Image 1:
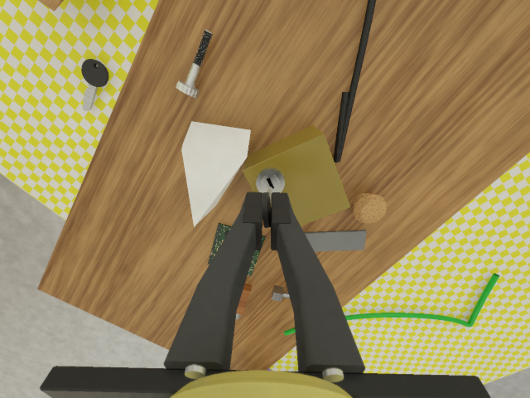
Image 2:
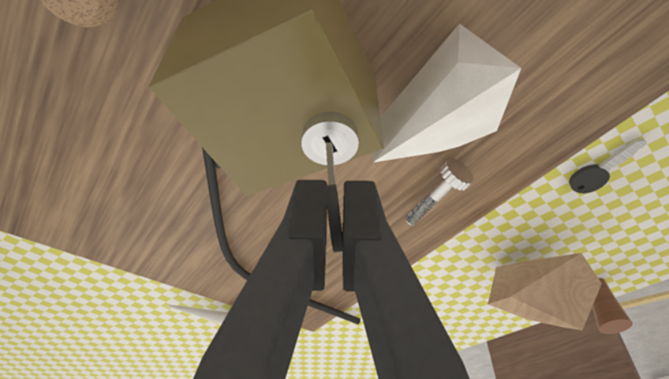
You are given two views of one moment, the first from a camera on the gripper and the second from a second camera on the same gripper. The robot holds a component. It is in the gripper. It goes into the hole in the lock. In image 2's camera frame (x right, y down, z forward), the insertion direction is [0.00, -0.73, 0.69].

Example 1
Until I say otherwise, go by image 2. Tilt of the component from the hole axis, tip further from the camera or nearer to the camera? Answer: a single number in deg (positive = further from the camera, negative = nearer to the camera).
0.3
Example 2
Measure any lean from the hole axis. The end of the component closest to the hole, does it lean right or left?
It leans left.
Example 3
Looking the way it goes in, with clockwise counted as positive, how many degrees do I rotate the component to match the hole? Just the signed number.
-19.3
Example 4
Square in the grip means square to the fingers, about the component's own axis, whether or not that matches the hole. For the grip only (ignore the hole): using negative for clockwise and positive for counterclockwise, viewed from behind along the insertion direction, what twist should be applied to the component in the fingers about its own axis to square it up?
-6.5°
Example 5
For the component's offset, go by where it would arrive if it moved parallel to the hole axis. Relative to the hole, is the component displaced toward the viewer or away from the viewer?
Toward the viewer
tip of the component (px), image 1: [270, 188]
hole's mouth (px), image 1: [270, 183]
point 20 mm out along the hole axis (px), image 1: [269, 193]
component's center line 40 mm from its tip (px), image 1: [266, 213]
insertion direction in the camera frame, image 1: [0.03, -0.40, 0.92]
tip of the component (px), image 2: [329, 146]
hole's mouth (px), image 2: [330, 144]
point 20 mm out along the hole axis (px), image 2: [329, 181]
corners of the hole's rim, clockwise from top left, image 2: [321, 137], [327, 135], [338, 151], [331, 153]
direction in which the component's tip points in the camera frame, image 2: [-0.05, -0.72, 0.69]
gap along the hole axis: 0.0042 m
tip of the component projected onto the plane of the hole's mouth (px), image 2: [329, 139]
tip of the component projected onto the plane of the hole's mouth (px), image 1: [270, 186]
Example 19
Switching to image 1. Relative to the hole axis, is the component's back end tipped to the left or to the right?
left
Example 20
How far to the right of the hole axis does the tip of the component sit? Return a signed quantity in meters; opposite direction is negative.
0.0003
